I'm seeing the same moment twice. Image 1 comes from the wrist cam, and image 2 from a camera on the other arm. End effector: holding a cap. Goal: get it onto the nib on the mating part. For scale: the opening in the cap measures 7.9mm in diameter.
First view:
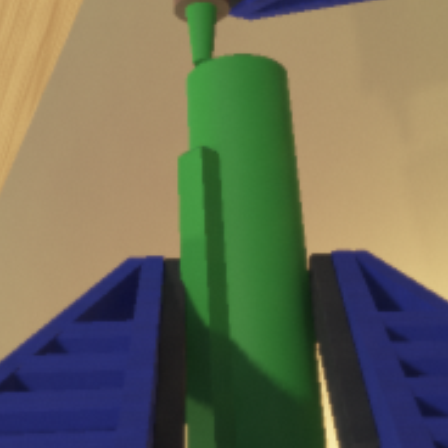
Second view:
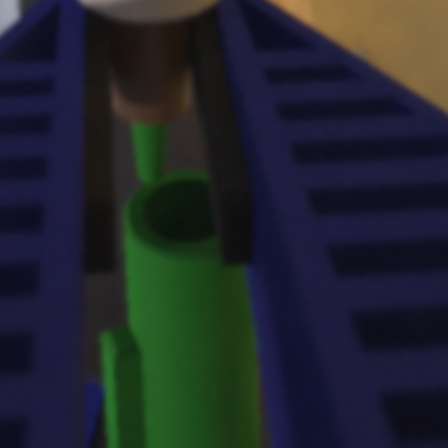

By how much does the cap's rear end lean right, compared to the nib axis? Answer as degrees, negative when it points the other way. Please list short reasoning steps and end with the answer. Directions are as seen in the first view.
Leading end at [236, 76]
30 mm back along its center line: [259, 382]
If it were straight, that would be at [249, 381]
The difference has a component of 9.7 px right
At about 11.29 px/mm, that's 9.7 / 11.29 = 0.9 mm
Its rear end leans asin(0.9 / 30) = 2° that way, so its leading end points left
Answer: 2

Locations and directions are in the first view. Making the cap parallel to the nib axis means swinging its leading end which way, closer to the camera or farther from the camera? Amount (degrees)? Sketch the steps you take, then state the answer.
Leading end at [236, 76]
30 mm back along its center line: [259, 382]
If it were straight, that would be at [249, 381]
The difference has a component of 1.5 px farther from the camera
At about 2.27 px/mm, that's 1.5 / 2.27 = 0.7 mm
Its rear end leans asin(0.7 / 30) = 1° that way, so its leading end points closer to the camera
Answer: farther, 1 degree

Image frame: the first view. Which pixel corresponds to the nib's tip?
[202, 63]

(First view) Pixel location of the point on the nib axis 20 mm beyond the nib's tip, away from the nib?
[206, 249]

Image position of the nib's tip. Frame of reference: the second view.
[151, 175]

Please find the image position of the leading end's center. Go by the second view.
[188, 209]

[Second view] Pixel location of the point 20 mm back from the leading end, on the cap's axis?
[196, 417]

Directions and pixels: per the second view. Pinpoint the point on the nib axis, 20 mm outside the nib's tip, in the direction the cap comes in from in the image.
[152, 382]

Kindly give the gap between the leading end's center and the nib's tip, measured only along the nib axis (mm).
1.8 mm

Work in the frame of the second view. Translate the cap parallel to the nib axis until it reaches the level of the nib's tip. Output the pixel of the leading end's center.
[188, 189]

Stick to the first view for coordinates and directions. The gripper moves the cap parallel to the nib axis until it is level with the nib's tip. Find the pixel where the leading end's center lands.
[236, 61]

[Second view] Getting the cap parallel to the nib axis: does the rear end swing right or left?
left
